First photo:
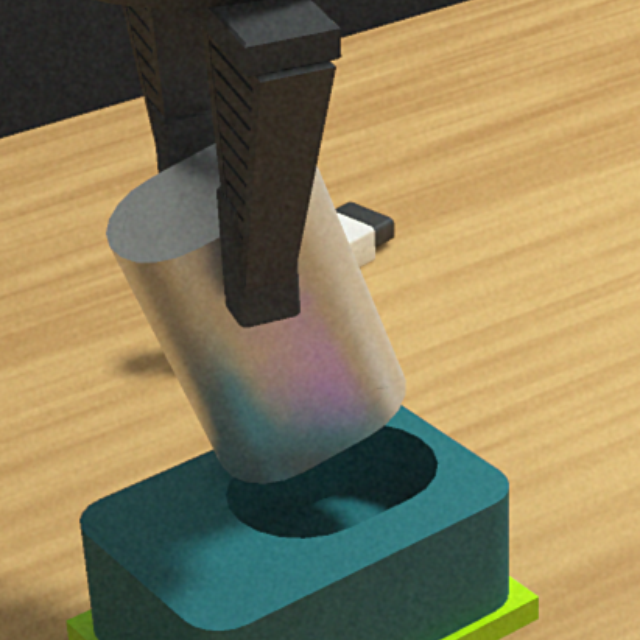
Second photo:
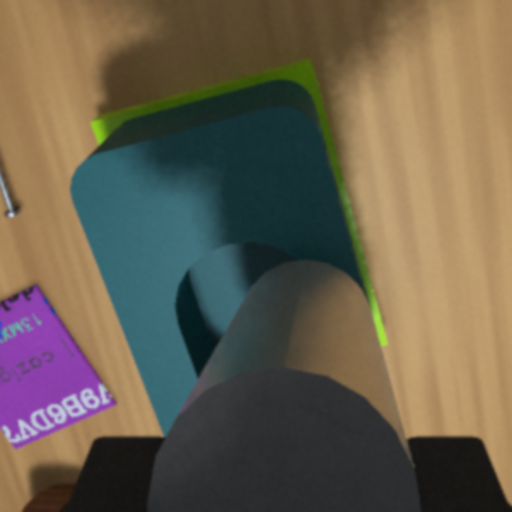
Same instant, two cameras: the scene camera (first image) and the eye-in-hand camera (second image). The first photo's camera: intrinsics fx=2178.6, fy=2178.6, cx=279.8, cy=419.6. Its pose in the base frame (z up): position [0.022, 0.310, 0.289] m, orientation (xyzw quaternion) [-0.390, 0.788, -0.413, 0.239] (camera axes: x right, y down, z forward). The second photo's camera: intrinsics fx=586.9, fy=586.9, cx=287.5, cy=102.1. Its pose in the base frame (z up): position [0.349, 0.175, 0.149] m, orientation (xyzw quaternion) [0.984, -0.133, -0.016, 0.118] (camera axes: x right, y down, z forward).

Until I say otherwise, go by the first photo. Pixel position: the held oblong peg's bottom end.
(311, 416)
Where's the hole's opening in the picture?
(332, 478)
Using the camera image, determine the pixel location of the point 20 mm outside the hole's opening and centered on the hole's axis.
(328, 396)
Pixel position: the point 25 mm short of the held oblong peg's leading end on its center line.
(271, 329)
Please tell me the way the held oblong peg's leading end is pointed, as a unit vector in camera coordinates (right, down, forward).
[0.33, 0.68, 0.65]
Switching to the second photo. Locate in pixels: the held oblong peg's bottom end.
(305, 365)
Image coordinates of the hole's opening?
(257, 337)
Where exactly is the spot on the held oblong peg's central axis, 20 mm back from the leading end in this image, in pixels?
(300, 408)
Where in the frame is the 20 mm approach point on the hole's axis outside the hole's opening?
(252, 405)
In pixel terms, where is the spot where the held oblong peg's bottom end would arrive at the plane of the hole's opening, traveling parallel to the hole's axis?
(304, 336)
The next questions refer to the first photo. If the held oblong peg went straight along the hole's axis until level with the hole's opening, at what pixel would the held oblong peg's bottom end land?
(313, 454)
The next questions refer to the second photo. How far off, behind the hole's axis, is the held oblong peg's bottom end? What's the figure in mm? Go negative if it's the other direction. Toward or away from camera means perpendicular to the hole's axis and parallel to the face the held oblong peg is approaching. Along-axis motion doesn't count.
-0.5
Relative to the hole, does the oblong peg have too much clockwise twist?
Yes.
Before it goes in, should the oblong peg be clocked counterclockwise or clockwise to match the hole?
counterclockwise
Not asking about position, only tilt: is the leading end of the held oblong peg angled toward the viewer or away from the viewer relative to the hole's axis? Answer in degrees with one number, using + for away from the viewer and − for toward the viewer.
18
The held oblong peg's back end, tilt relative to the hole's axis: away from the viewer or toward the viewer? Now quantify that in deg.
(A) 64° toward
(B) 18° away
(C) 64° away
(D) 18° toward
D
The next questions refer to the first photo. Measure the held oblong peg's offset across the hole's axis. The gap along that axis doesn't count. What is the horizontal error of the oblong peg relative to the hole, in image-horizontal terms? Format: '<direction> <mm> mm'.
left 3.7 mm
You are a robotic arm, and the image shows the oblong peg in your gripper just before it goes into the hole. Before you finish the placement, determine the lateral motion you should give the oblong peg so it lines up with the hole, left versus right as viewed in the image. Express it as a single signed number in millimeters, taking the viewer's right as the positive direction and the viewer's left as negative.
+3.7 mm
